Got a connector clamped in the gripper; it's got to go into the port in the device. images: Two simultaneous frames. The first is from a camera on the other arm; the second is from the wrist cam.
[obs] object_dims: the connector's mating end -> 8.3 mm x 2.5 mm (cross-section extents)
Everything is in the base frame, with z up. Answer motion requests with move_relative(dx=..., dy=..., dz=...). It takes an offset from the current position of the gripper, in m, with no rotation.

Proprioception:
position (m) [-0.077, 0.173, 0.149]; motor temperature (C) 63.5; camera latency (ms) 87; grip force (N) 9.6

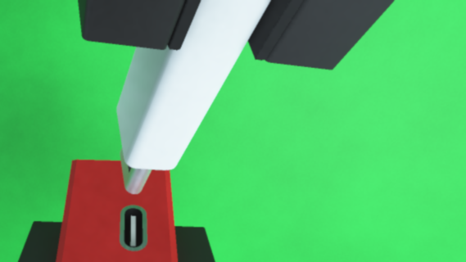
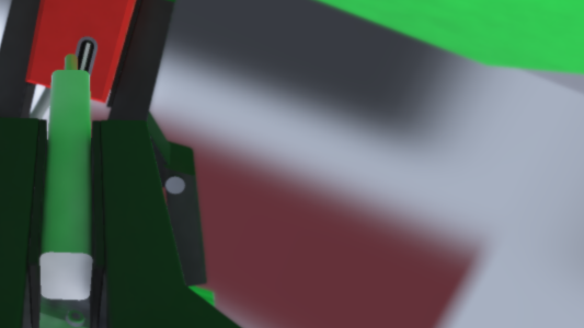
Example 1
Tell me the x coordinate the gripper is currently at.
-0.077 m
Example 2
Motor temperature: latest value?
63.5 C
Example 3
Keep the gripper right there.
move_relative(dx=0.000, dy=0.000, dz=0.000)
